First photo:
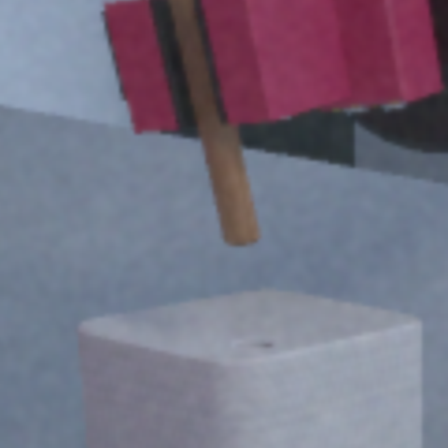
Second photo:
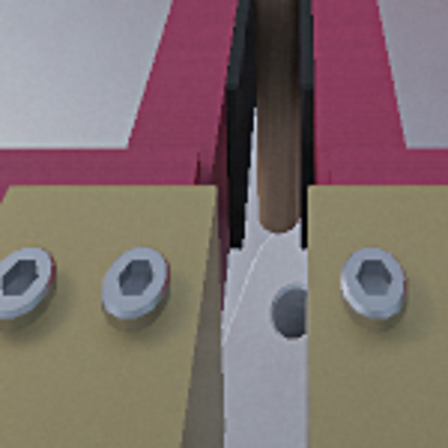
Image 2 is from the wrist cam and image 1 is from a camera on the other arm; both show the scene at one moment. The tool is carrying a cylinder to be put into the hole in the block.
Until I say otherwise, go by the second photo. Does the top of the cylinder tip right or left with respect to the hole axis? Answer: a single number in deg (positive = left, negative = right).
-10
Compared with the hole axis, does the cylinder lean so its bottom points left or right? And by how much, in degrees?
10° left
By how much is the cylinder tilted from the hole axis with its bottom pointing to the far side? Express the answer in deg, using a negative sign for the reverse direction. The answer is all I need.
-1
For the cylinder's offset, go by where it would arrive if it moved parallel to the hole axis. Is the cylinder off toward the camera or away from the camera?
away from the camera
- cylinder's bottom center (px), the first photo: (243, 243)
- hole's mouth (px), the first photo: (253, 343)
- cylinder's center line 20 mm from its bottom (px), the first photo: (218, 129)
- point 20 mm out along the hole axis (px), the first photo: (248, 233)
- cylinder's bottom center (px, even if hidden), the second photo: (279, 217)
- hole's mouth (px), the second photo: (294, 310)
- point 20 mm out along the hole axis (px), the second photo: (273, 217)
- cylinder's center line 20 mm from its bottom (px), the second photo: (278, 105)
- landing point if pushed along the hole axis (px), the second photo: (297, 301)
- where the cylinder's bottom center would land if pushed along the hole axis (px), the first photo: (248, 344)
